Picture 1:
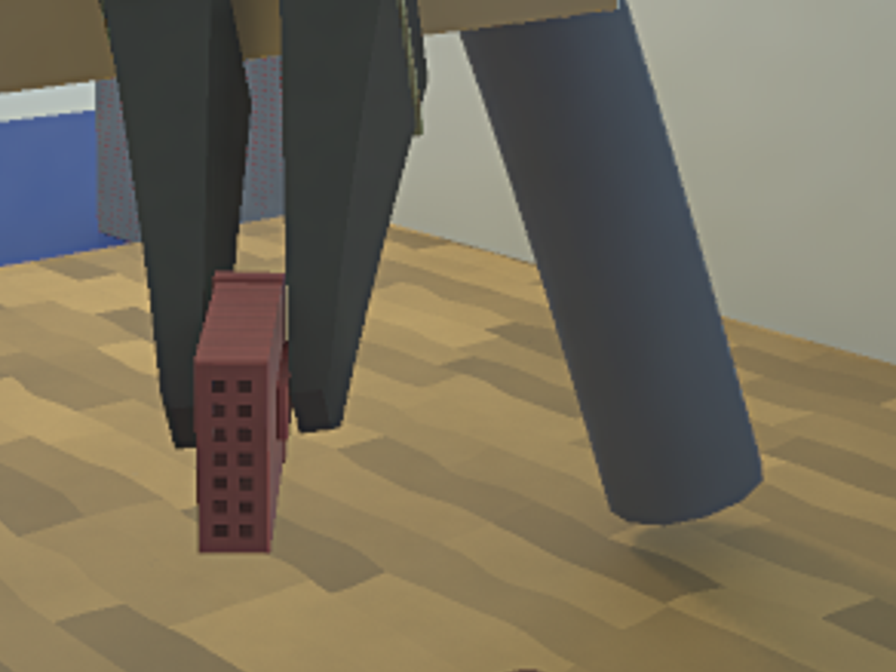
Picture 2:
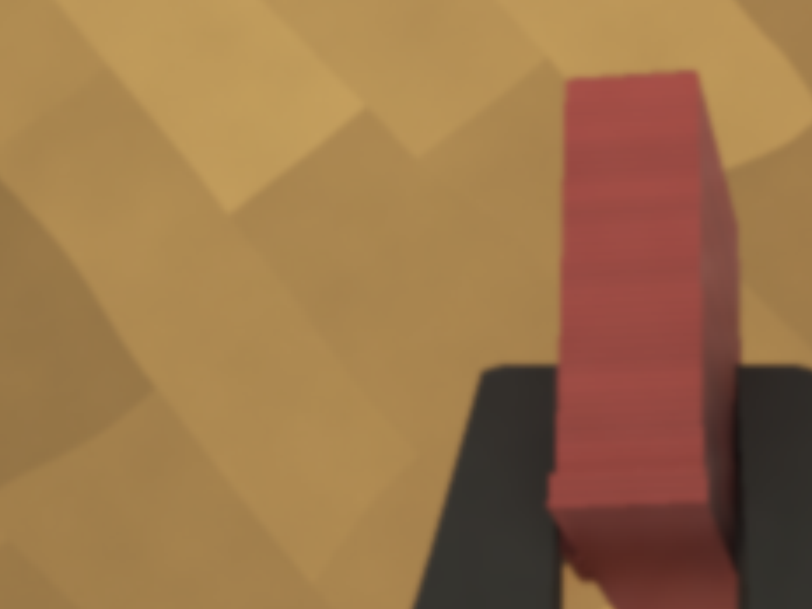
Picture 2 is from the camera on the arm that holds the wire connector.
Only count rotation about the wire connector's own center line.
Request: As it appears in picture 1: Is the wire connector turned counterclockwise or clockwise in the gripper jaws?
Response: clockwise
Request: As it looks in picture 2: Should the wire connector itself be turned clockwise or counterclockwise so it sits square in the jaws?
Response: clockwise
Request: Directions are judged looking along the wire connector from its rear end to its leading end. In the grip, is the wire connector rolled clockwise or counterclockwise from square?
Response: counterclockwise
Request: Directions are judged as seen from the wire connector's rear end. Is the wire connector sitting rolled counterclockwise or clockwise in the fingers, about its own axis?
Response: counterclockwise
